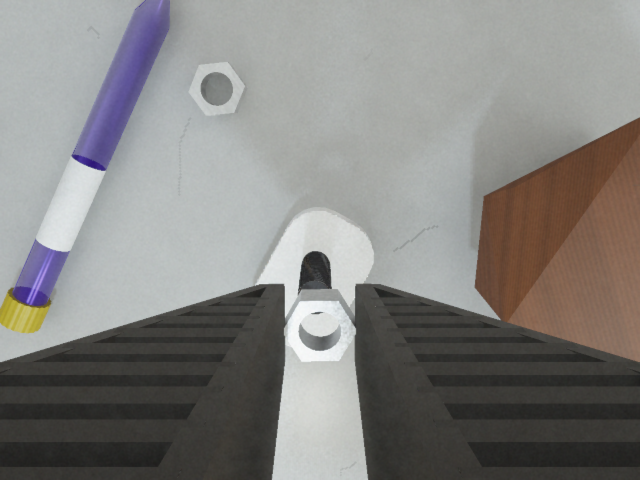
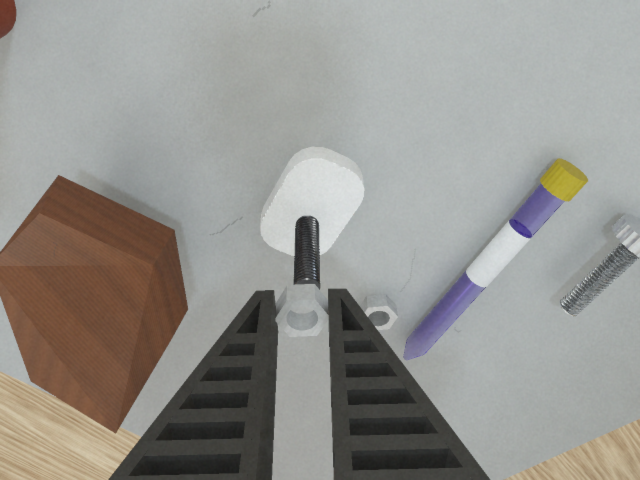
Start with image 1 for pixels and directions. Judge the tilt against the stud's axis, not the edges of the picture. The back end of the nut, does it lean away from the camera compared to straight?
Yes
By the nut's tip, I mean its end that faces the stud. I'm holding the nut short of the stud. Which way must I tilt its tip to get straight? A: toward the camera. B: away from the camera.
B
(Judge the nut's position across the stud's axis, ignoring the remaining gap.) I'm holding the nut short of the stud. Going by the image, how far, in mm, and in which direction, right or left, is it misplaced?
1 mm, right
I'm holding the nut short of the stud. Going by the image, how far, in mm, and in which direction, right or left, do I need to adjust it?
1 mm, left
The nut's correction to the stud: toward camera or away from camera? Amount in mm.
Toward camera, 2 mm.
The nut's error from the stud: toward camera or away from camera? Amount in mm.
Away from camera, 2 mm.
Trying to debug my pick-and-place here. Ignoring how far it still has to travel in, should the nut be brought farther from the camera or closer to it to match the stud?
Closer
